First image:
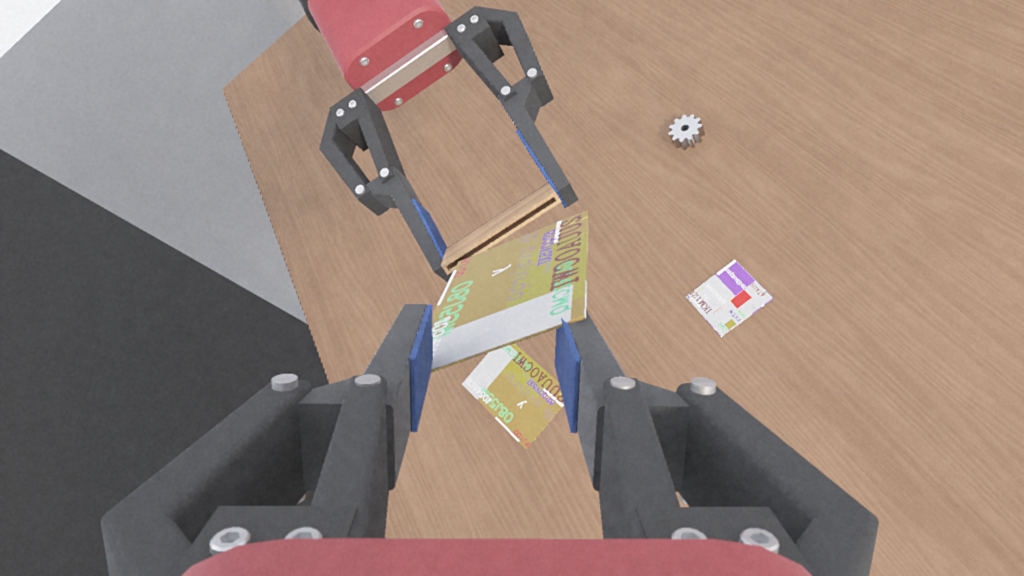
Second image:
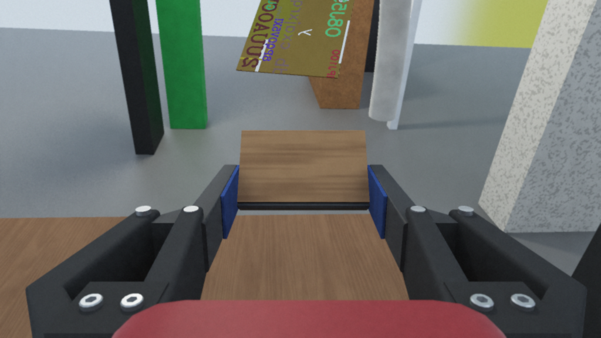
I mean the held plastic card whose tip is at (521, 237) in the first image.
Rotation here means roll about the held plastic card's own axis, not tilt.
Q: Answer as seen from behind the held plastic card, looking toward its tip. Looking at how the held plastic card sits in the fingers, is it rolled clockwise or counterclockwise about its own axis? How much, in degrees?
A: 26° counterclockwise
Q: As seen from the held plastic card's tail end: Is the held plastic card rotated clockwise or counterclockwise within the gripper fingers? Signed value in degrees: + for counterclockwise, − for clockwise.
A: 26
